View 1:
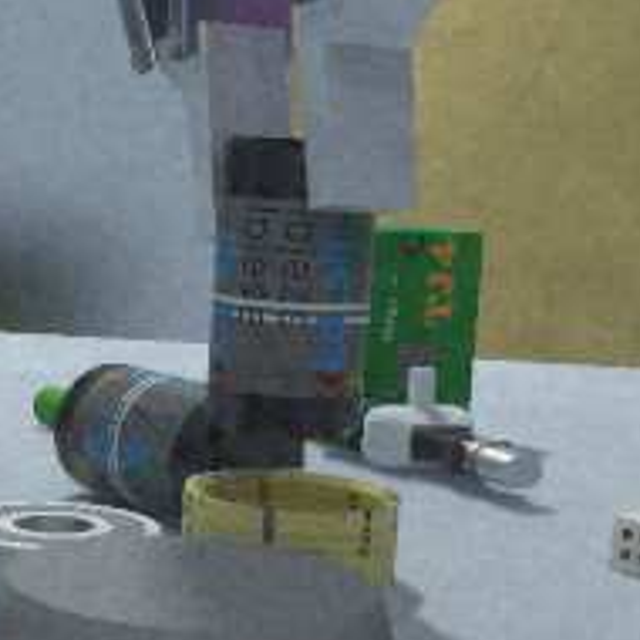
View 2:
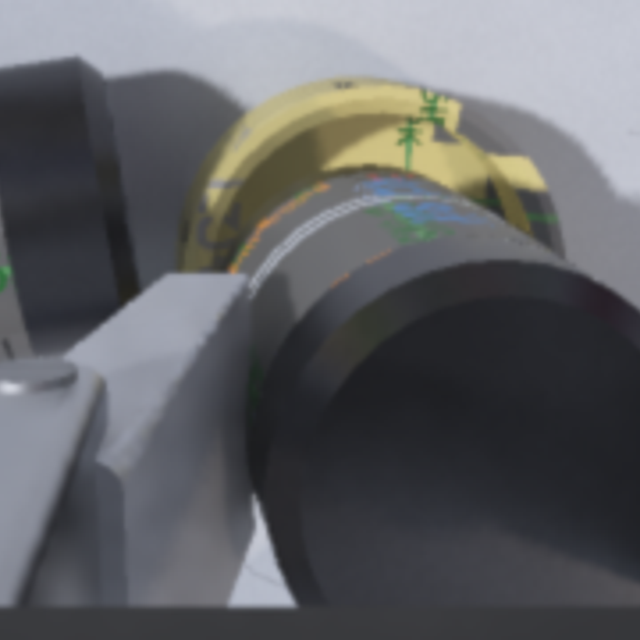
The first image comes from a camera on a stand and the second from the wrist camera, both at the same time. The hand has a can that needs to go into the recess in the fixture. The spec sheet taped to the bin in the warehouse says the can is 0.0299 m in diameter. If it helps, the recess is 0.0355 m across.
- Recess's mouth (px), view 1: (292, 489)
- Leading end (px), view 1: (282, 428)
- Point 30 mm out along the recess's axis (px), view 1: (303, 334)
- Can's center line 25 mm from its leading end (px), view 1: (290, 299)
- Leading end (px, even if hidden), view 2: (362, 311)
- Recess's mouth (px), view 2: (379, 280)
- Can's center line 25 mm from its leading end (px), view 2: (410, 374)
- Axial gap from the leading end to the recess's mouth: 11.3 mm
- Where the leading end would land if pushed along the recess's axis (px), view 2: (345, 288)
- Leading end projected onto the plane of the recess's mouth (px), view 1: (278, 486)

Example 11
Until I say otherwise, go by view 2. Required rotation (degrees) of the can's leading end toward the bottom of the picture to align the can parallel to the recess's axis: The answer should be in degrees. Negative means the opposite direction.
0

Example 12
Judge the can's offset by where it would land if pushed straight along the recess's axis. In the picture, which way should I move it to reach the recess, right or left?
right

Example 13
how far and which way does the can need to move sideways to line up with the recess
3.7 mm right

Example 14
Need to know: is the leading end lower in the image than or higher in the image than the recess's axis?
Lower

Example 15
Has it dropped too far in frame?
Yes
